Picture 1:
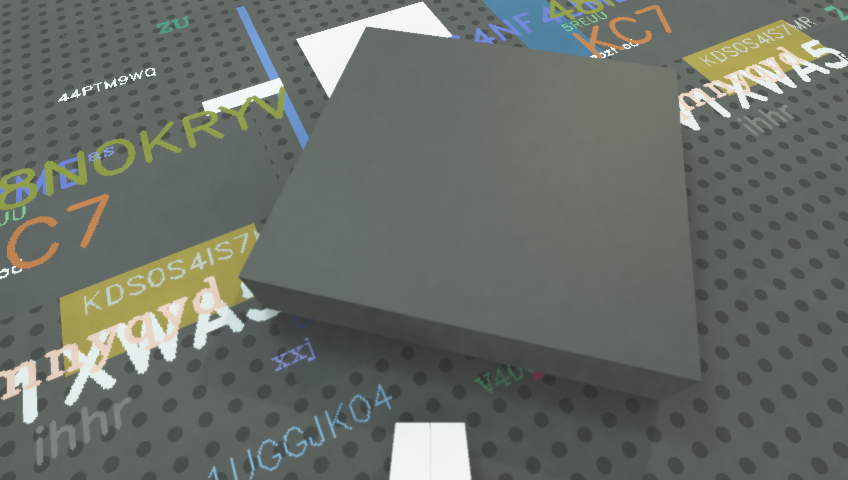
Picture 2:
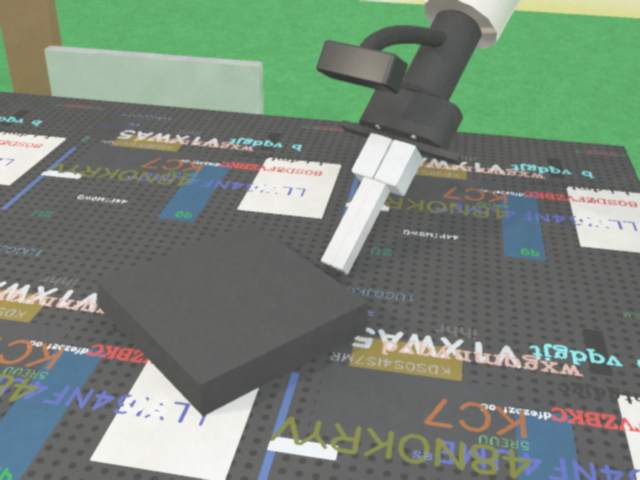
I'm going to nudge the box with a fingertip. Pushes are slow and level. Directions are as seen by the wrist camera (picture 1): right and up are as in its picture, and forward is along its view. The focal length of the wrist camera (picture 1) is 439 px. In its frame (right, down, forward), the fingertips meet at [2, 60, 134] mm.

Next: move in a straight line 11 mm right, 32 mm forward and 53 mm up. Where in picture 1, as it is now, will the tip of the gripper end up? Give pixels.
[456, 259]

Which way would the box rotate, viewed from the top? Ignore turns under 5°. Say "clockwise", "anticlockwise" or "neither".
neither

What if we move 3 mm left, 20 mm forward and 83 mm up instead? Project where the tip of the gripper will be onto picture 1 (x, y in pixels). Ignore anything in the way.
[420, 175]

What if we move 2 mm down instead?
[430, 444]

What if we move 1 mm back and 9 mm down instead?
[430, 469]
